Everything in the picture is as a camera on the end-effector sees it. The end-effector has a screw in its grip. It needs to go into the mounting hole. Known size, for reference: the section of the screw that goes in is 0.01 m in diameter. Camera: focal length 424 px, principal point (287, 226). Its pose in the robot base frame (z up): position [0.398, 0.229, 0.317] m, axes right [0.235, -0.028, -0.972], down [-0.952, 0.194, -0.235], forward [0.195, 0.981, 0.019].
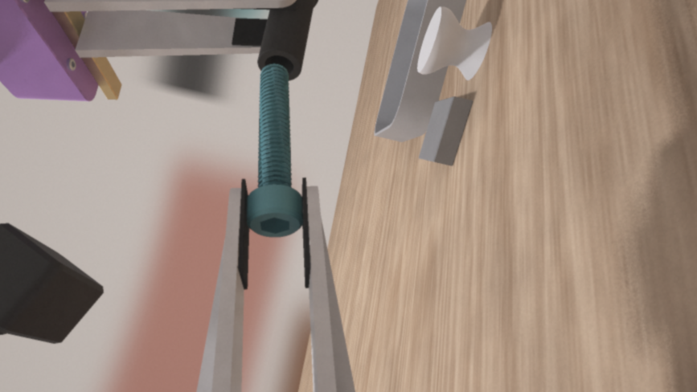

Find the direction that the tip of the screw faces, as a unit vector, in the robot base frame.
[0.92, 0.32, 0.23]
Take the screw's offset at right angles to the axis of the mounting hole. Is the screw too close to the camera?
Yes.
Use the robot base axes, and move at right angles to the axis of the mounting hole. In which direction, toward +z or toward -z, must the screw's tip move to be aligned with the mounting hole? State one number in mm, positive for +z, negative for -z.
-0.1
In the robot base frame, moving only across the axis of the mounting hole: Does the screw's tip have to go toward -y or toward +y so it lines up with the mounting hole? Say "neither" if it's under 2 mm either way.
+y
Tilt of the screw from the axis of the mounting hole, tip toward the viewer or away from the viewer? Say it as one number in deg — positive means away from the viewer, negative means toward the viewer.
10
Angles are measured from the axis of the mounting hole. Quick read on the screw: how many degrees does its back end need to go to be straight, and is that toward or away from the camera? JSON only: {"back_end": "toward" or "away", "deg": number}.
{"back_end": "away", "deg": 10}
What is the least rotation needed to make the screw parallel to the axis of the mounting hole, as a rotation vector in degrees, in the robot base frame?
[-1, 10, -9]
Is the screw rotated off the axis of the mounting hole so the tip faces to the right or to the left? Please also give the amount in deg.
left, 9°
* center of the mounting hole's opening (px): (279, 66)
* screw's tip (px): (274, 75)
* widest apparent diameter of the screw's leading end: 28 px
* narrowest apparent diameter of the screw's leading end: 22 px
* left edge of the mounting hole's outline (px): (264, 62)
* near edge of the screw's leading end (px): (276, 63)
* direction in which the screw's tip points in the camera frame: [-0.02, -0.87, 0.50]
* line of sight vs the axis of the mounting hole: 49°
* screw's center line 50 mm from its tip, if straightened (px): (245, 206)
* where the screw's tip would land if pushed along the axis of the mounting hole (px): (280, 48)
